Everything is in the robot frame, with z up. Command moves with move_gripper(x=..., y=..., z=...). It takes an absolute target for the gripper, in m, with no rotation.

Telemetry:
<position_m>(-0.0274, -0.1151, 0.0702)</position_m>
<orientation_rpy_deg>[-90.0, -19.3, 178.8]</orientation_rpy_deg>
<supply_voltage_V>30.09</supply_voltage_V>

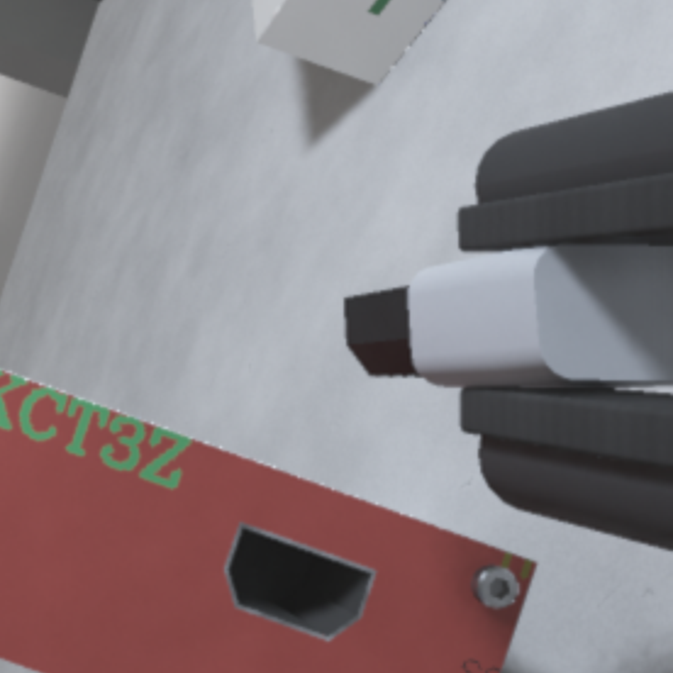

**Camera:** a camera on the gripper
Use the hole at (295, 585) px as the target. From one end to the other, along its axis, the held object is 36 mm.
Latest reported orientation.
[-90.0, -19.3, 178.8]
